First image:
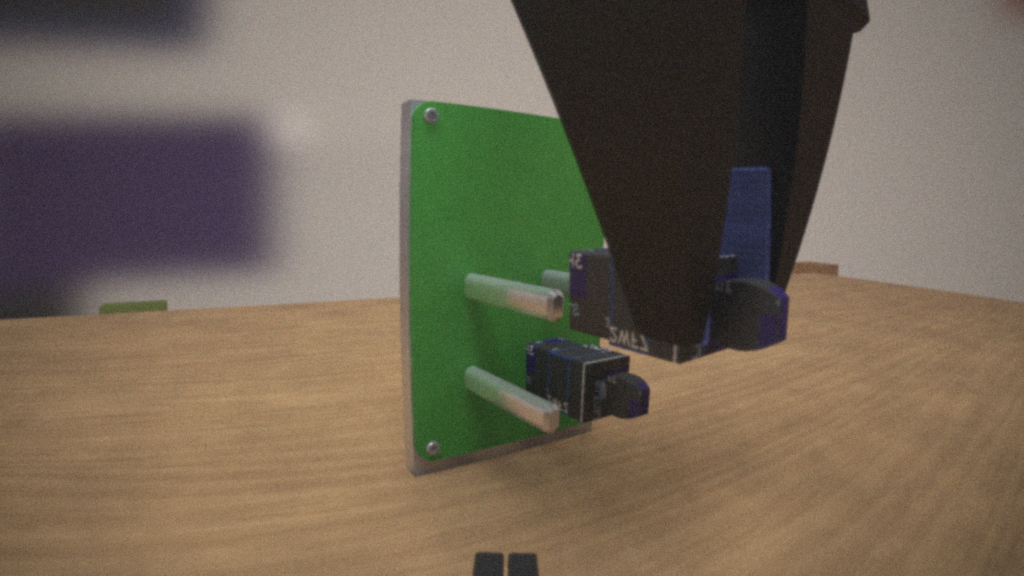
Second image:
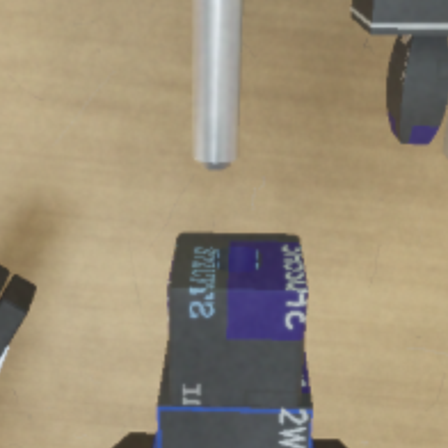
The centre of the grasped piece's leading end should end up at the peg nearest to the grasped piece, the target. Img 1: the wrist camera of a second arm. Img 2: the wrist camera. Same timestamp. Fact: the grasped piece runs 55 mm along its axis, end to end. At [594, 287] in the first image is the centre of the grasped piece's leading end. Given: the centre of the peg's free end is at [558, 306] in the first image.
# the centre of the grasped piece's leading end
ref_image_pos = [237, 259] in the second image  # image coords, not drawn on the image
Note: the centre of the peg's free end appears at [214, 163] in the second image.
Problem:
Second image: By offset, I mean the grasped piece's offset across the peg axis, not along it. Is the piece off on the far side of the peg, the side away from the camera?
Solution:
No
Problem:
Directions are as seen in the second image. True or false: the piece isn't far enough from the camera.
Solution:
True
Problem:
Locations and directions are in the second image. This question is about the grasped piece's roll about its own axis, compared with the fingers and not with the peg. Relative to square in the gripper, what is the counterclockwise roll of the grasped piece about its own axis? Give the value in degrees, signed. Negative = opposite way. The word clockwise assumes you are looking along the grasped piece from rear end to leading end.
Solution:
0
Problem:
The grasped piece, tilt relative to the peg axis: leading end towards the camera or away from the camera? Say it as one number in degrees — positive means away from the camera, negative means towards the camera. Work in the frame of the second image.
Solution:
0
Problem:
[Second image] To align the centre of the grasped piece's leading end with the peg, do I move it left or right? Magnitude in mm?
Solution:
left, 3 mm
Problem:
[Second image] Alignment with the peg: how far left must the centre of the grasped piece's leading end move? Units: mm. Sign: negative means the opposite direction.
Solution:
+3
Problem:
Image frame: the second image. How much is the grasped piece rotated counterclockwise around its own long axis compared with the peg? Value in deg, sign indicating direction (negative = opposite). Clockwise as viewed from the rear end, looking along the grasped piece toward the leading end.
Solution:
+2
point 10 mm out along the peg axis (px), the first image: [582, 311]
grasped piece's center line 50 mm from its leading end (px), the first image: [762, 316]
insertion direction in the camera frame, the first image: [-0.55, -0.12, 0.83]
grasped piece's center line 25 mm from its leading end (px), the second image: [234, 419]
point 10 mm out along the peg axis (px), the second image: [213, 235]
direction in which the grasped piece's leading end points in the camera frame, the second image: [0.00, -0.87, -0.50]
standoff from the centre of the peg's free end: 11 mm
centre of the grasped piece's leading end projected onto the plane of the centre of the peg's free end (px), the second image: [240, 177]
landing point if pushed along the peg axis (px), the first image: [567, 283]
